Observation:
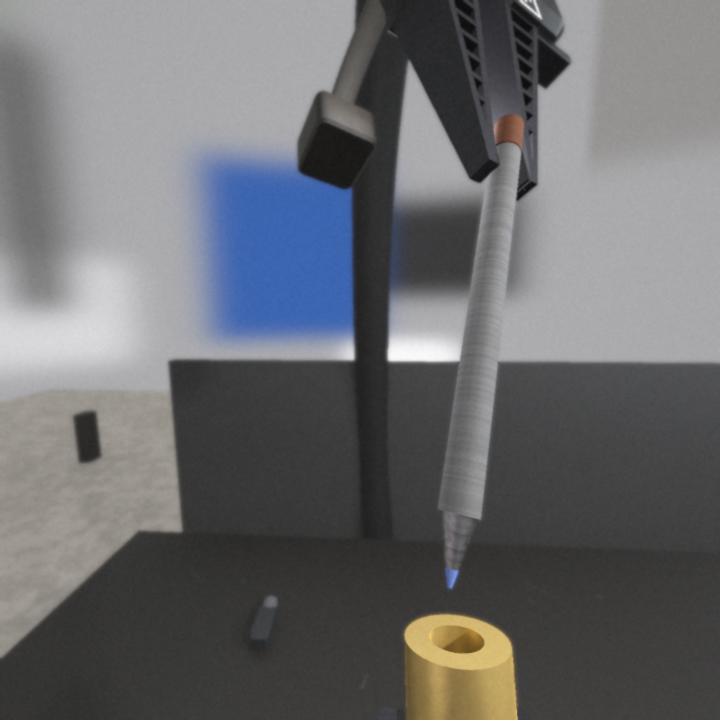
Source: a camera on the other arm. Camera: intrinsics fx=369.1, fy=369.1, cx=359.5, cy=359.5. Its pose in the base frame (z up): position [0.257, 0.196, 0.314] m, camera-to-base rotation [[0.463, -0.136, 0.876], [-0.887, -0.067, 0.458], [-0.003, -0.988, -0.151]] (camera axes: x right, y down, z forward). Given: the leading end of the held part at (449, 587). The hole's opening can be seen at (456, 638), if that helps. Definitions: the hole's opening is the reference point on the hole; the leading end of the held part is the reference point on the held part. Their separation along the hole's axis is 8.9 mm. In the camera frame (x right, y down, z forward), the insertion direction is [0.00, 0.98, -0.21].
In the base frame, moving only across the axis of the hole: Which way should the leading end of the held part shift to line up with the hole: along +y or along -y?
-y
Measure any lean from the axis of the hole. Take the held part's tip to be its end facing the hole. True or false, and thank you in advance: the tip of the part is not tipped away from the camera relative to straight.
True
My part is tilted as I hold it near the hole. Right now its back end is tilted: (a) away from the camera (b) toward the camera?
a
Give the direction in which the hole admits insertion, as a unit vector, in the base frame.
[-0.32, -0.16, -0.93]
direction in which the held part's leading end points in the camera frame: [-0.22, 0.92, -0.33]
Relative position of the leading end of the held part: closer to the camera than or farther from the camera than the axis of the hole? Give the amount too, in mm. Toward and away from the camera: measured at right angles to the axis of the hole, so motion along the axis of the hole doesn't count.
farther, 1.1 mm
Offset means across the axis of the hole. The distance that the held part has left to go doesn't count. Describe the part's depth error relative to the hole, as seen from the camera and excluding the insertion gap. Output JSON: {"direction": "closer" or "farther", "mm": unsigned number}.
{"direction": "farther", "mm": 1.1}
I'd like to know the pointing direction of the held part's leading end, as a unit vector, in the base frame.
[-0.52, -0.01, -0.86]
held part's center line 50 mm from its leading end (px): (477, 370)
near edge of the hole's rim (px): (457, 653)
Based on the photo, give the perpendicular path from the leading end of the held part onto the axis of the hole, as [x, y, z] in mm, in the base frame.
[-0.8, -1.2, 0.5]
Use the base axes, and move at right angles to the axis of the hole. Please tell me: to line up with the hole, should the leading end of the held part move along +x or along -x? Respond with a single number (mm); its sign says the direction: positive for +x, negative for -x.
-0.8
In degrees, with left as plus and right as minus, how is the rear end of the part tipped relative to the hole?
-11°
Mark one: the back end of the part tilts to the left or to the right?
right
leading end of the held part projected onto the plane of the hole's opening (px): (451, 635)
